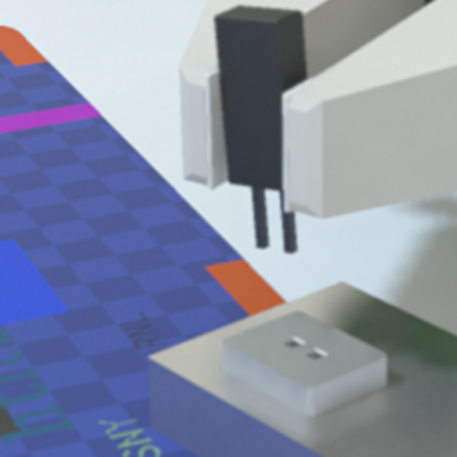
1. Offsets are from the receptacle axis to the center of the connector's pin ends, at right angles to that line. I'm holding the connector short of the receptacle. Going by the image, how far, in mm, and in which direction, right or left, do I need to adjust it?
3.8 mm, right
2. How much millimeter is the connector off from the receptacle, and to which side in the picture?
3.8 mm to the left
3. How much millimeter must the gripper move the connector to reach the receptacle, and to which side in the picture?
3.8 mm to the right
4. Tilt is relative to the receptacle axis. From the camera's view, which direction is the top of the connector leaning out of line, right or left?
Left
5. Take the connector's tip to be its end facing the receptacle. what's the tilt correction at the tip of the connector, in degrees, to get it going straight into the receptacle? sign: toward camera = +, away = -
-4°
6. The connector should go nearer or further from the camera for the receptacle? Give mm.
Nearer, 2.0 mm.
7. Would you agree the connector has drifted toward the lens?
No
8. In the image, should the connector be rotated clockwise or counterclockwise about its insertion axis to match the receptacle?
clockwise
